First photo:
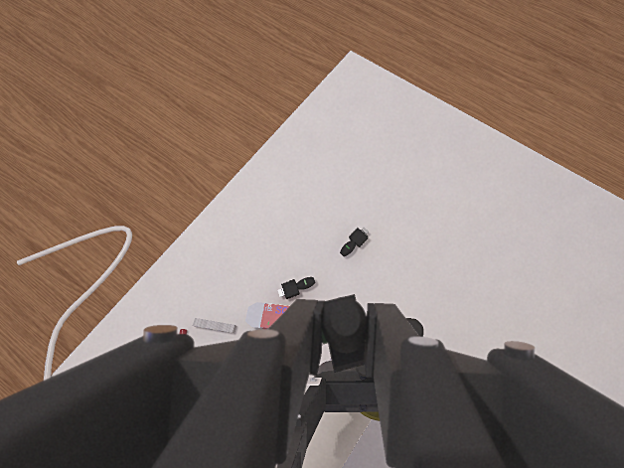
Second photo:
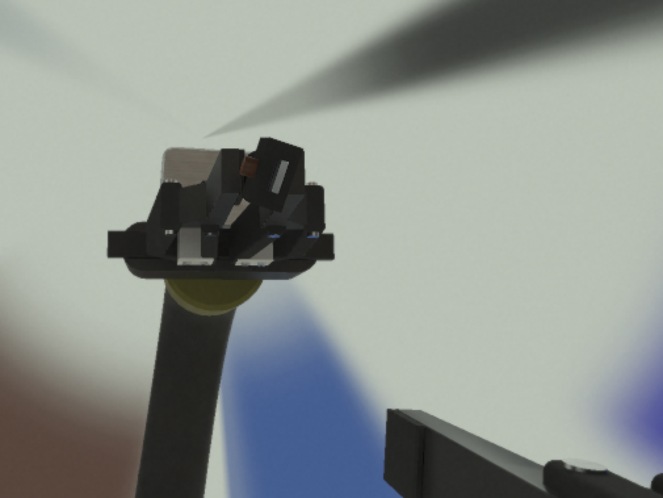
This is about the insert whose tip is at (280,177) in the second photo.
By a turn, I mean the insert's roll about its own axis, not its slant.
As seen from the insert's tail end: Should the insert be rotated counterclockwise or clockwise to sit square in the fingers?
Clockwise
